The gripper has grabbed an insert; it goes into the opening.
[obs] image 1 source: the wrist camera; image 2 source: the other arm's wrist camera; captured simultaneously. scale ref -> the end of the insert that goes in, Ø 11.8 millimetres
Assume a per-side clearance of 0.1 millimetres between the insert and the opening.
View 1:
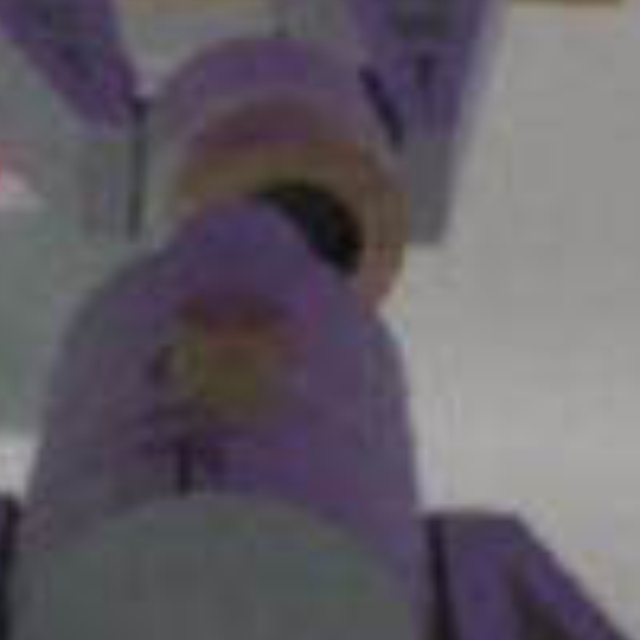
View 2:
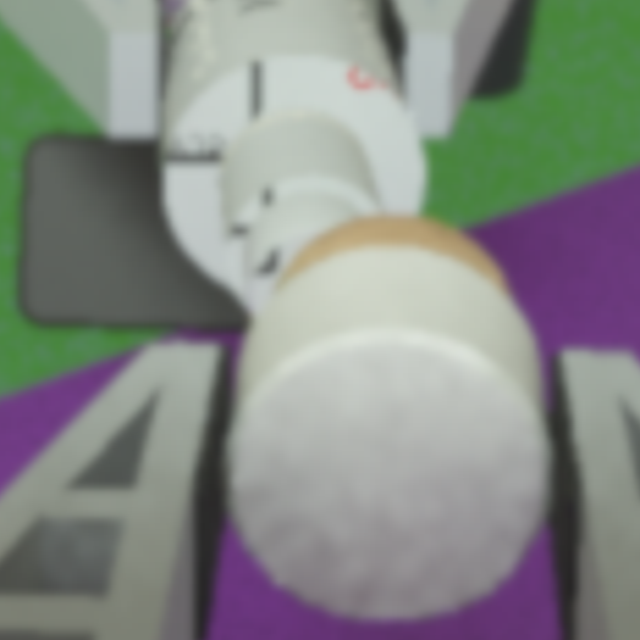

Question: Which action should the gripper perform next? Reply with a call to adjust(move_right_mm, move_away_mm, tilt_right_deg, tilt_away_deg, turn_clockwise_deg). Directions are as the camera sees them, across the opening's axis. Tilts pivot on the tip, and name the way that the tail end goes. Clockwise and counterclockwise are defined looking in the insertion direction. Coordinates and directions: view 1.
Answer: adjust(5.0, 4.3, 6, 3, 0)
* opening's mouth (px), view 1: (291, 246)
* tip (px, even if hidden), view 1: (233, 268)
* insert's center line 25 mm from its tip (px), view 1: (228, 399)
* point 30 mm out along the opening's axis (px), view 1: (345, 402)
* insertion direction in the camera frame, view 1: [-0.11, -0.36, 0.93]
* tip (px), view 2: (317, 293)
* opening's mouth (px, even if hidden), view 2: (391, 326)
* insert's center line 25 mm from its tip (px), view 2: (296, 184)
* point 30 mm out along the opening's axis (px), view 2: (394, 181)
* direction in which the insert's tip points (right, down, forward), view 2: [0.12, 0.31, -0.94]
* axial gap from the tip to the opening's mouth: 10.7 mm
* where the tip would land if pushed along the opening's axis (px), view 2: (312, 352)
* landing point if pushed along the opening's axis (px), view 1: (219, 218)
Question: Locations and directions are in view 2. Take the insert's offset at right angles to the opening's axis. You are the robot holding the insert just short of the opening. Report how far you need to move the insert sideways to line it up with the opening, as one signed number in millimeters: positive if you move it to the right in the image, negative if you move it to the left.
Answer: +6.1 mm
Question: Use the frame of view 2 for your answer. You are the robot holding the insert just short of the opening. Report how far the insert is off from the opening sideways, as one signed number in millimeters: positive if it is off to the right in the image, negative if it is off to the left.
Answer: -6.1 mm
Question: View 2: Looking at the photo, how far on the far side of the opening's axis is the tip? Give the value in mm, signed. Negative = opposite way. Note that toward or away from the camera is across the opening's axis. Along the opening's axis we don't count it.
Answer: 2.6
